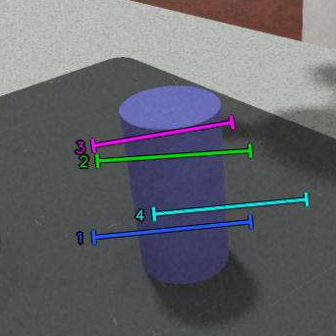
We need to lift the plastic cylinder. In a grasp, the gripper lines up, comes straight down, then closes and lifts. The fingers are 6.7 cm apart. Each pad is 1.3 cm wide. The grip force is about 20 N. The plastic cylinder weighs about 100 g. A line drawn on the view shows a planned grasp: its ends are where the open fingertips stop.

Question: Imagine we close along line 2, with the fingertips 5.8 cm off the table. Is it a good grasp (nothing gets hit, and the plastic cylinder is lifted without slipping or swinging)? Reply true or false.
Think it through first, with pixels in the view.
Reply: Open fingertips: [97, 161] and [250, 150]
Way in: clear.
The fingers overlap it by 2.2 cm from their tips.
Width at the pads: 4.2 cm
Once gripped, the pads press on it head-on.
Weight: about 100 g
Center of mass: [178, 186], 0.3 cm horizontally from the middle of where it's gripped
The pads can hold that.
Answer: true
